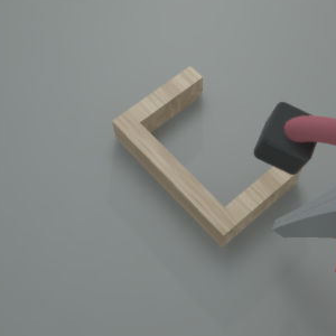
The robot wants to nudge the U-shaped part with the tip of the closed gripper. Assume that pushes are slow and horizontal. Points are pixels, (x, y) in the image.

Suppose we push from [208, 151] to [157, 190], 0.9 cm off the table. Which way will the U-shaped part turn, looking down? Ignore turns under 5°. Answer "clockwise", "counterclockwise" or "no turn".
no turn
